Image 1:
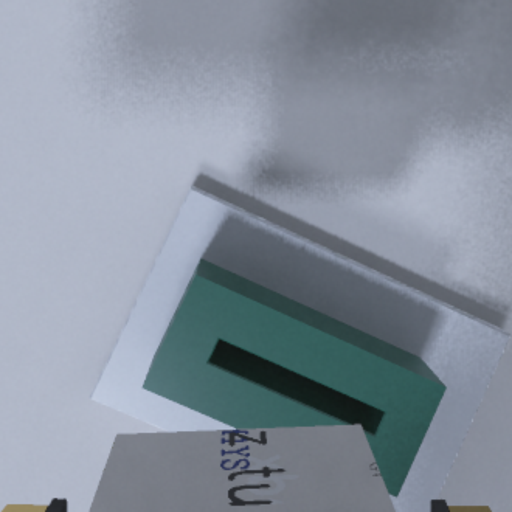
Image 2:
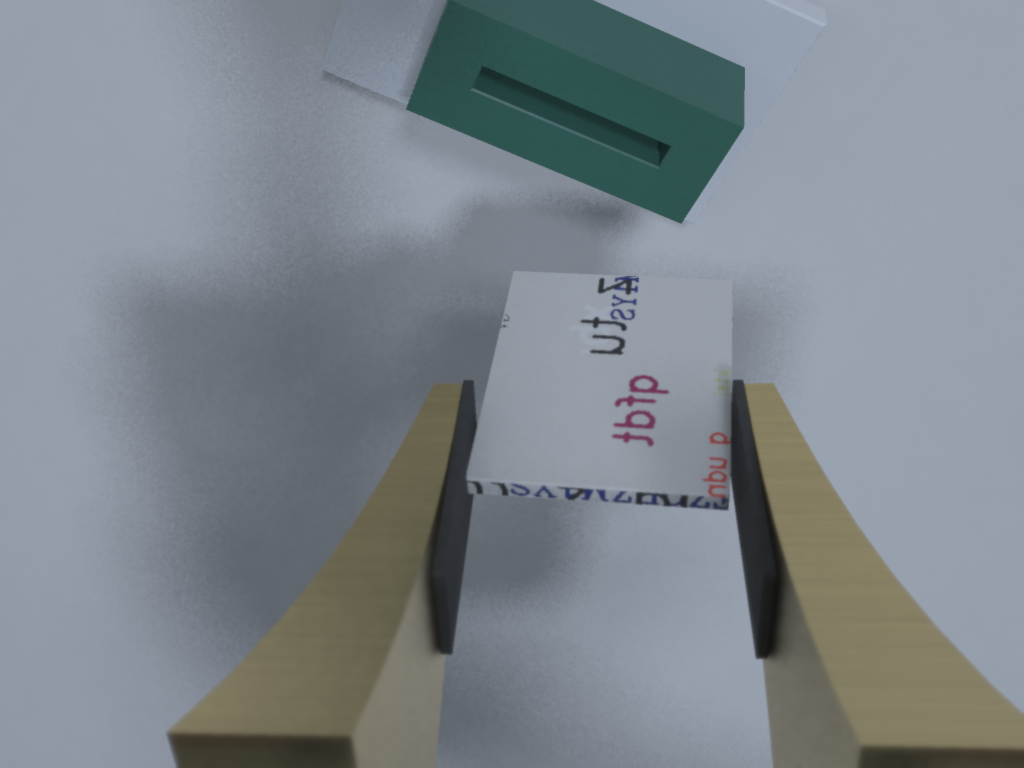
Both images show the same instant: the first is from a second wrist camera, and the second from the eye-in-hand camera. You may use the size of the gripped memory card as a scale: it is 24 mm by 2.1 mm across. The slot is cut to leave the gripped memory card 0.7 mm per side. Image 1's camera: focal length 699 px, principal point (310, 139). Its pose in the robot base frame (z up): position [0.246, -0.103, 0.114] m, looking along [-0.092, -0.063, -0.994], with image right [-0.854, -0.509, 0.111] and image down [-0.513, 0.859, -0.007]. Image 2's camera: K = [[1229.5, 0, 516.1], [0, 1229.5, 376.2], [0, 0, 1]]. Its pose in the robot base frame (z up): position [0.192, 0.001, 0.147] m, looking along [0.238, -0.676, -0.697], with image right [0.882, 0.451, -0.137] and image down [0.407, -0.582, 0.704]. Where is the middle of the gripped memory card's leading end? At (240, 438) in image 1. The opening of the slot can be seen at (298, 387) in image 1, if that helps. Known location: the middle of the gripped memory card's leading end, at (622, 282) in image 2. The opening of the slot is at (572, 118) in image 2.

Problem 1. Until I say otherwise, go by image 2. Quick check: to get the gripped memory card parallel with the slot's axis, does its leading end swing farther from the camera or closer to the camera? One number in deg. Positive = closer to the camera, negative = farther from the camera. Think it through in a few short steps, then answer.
Leading end at (622, 282)
30 mm back along its center line: (597, 479)
If it were straight, that would be at (597, 491)
The difference has a component of 11.4 px closer to the camera
At about 6.93 px/mm, that's 11.4 / 6.93 = 1.6 mm
Its back end leans asin(1.6 / 30) = 3° that way, so its leading end points farther from the camera
Final answer: 3
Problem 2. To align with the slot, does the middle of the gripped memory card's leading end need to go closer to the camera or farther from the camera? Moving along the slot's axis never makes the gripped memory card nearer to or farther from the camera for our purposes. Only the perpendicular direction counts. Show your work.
Image 2: leading end at (622, 282), slot at (572, 118)
Image 1: leading end at (240, 438), slot at (298, 387)
Let g be the gap along the axis, d the offset away from image 2's camera, and s the offset to the right in image 2
s ≈ 8.6 mm
In image 2 it looks 16.4 mm out along the axis: 0.55 g + 0.83 d - 0.04 s = 16.4
In image 1 it looks 3.0 mm out along the axis: 0.34 g - 0.86 d - 0.37 s = 3.0
Solving: g = 25.9 mm, d = 3.0 mm
Final answer: Closer
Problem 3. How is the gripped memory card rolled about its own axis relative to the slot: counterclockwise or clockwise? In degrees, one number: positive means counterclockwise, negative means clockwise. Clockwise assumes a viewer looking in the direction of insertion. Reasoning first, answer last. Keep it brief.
Across its leading end, its midline runs from (514, 277) to (732, 286)
Matched to the slot, that would run from (522, 240) to (719, 322)
So it's rolled about 25° counterclockwise
Final answer: 25
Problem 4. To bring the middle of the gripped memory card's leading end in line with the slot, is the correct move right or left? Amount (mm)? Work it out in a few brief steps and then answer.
Leading end at (622, 282), slot at (572, 118)
Gap along the axis ≈ 25.7 mm
Pushed straight in, it lands at (637, 148)
Its miss has a component of 69.3 px right
Scale that way ≈ 8.07 px/mm
Offset = 69.3 / 8.07 = 8.6 mm
Final answer: Left, 8.6 mm
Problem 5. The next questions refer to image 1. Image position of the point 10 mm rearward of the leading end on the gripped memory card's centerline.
(242, 494)
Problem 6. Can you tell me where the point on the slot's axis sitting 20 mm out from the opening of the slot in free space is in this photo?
(315, 451)
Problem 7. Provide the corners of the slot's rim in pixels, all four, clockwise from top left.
(219, 339), (385, 412), (375, 435), (208, 362)
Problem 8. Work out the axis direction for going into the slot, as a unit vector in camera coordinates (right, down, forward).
[-0.11, 0.01, 0.99]
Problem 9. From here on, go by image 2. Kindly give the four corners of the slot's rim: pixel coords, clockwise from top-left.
(482, 67), (670, 147), (658, 167), (472, 89)
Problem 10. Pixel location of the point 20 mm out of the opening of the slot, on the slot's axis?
(553, 217)
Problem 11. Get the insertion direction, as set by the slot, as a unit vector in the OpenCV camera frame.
[0.14, -0.70, 0.70]
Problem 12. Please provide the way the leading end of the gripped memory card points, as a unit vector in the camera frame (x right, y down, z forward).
[0.14, -0.66, 0.73]
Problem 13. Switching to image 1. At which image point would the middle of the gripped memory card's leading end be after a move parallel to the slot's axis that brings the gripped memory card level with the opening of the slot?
(238, 359)
